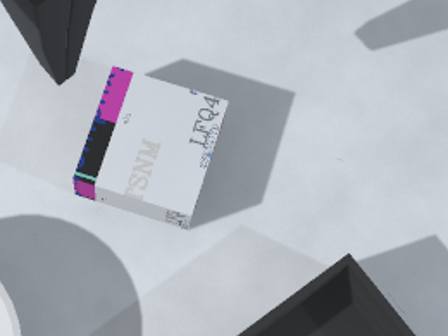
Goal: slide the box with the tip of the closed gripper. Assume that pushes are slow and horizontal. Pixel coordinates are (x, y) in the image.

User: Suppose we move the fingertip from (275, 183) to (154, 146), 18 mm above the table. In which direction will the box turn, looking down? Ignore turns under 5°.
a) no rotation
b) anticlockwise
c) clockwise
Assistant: a
